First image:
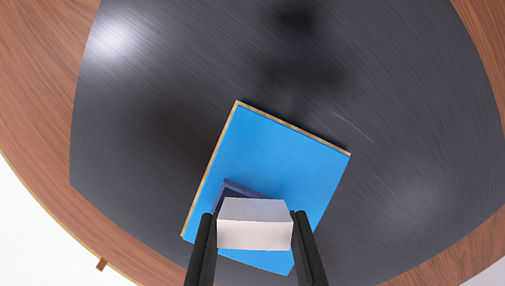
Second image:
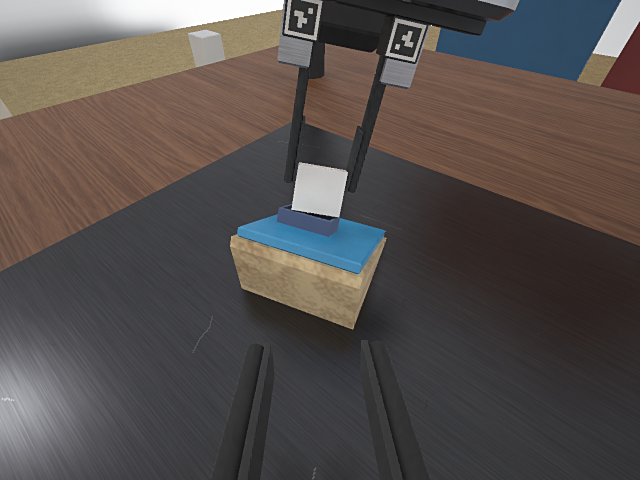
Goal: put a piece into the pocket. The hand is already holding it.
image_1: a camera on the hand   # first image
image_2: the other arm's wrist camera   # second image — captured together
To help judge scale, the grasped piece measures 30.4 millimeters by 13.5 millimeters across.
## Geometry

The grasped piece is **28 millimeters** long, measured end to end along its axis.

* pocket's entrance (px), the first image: (247, 210)
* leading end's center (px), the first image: (253, 210)
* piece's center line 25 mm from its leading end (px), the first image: (254, 232)
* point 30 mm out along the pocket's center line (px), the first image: (248, 237)
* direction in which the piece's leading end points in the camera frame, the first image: [0.00, -0.07, 1.00]
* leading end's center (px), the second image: (315, 211)
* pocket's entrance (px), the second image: (310, 212)
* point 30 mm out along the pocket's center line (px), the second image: (319, 165)
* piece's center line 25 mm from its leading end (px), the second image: (321, 172)
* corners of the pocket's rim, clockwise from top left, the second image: (282, 207), (292, 204), (336, 216), (329, 220)
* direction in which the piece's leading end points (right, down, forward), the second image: [-0.17, 0.94, 0.30]
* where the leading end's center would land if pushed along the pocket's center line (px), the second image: (314, 212)
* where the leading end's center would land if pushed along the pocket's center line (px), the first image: (253, 209)

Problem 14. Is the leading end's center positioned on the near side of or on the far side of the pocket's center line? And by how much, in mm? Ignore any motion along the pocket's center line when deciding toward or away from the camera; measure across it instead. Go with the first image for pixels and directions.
near side, 0.4 mm

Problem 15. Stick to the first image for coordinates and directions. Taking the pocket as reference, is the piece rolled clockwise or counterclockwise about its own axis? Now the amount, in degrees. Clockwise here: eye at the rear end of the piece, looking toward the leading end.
counterclockwise, 21°

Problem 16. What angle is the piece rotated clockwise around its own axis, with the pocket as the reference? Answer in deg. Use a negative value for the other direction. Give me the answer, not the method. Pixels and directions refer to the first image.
-21

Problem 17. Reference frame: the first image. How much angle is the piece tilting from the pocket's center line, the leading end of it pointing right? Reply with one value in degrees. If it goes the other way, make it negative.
1

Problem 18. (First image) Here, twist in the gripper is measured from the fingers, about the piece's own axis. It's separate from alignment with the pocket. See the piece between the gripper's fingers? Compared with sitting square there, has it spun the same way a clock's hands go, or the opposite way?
It has spun the same way as a clock's hands, by 4°.

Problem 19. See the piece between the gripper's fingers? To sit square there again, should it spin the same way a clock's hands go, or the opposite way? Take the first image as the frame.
It should spin the opposite way to a clock's hands, by 4°.
